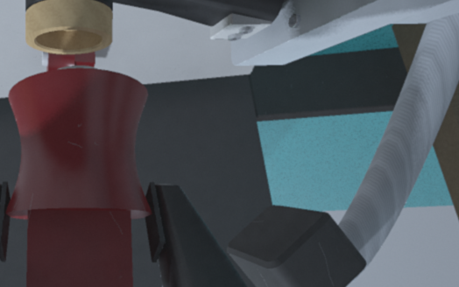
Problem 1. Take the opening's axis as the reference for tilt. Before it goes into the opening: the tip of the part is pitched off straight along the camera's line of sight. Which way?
Away from the lens
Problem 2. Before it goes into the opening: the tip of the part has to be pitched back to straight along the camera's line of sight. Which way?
Toward the lens
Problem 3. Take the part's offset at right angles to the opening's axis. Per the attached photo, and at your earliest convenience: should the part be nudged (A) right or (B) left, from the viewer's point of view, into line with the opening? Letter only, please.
B
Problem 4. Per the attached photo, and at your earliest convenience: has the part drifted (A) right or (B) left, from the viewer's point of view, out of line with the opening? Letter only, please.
A
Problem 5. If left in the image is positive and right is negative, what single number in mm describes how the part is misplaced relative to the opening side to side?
-2.7 mm
